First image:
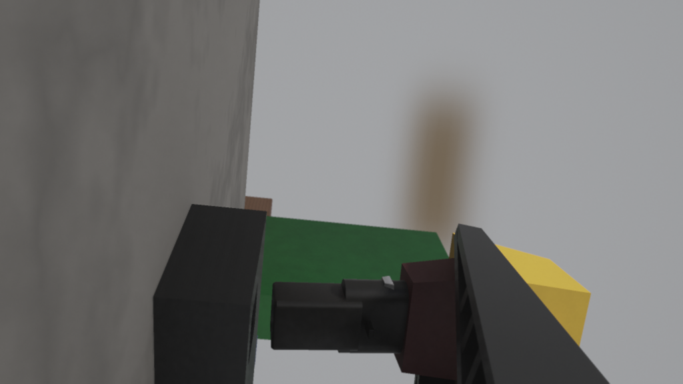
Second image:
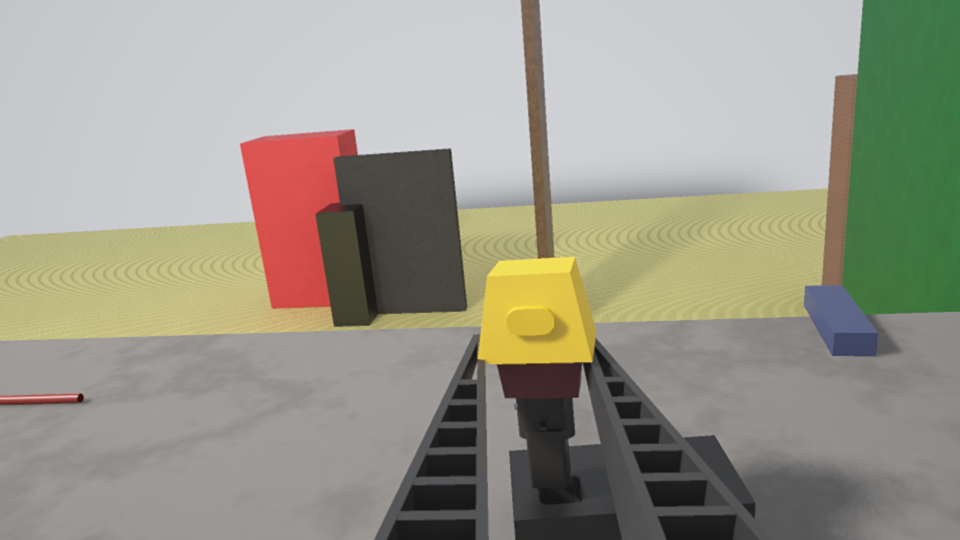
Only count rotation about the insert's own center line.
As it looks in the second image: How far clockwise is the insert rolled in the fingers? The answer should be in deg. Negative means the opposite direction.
11.9
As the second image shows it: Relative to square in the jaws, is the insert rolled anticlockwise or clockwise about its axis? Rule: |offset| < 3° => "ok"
Clockwise
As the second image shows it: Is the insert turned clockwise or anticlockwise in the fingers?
Clockwise
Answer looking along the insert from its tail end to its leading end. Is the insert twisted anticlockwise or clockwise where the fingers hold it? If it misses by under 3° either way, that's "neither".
Clockwise
